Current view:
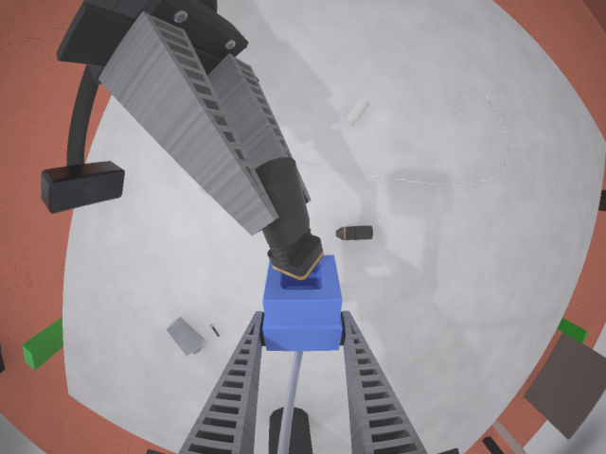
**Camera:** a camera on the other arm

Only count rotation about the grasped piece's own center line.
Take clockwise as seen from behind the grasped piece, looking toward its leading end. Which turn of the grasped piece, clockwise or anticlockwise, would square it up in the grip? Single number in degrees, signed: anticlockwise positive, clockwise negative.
20
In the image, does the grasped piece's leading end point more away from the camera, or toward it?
Away
